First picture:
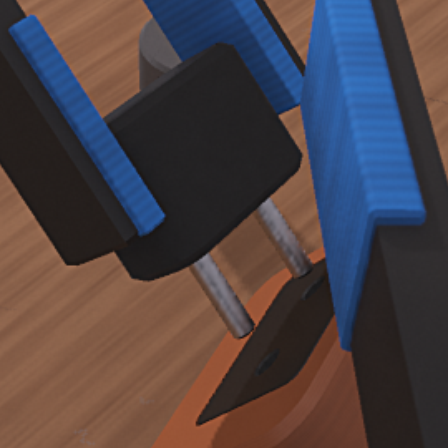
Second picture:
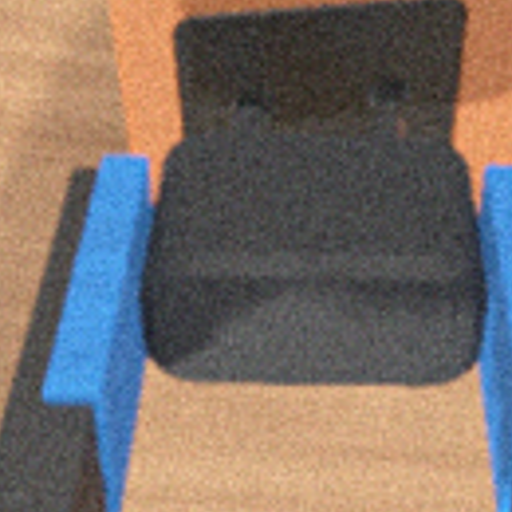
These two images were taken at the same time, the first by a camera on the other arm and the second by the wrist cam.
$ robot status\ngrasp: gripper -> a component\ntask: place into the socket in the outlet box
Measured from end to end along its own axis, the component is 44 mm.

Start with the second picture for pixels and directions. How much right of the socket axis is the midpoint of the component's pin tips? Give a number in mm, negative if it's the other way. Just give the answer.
-1

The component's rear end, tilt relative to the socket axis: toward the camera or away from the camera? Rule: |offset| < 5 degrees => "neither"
toward

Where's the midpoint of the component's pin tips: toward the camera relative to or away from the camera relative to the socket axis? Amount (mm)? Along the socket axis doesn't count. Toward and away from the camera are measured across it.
0 mm

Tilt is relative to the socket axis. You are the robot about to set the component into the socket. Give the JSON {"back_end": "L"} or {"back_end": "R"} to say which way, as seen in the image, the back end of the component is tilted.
{"back_end": "L"}

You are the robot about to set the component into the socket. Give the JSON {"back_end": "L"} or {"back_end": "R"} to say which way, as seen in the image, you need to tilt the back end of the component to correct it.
{"back_end": "R"}
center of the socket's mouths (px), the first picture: (290, 324)
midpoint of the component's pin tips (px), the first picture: (276, 302)
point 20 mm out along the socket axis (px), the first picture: (210, 245)
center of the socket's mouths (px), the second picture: (322, 98)
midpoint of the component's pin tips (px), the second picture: (318, 119)
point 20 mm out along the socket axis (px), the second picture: (346, 198)
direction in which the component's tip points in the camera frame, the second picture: [-0.04, -0.64, 0.77]
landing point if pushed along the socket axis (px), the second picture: (314, 99)
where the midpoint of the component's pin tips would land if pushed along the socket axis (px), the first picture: (293, 319)

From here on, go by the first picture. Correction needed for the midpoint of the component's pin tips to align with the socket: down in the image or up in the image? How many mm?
down, 1 mm

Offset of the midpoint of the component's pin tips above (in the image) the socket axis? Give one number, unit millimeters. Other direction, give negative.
1
